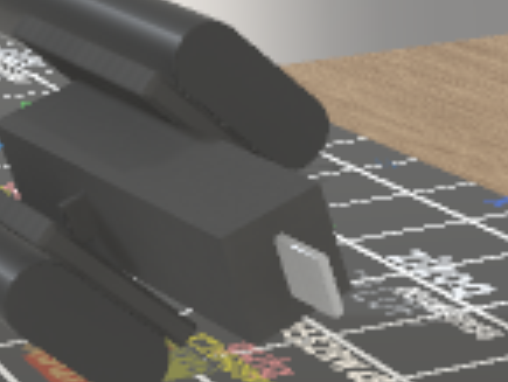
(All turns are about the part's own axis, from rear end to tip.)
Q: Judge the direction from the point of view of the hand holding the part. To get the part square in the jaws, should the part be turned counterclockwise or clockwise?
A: Clockwise

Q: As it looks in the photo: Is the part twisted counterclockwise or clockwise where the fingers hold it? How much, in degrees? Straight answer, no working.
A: Clockwise, 31°
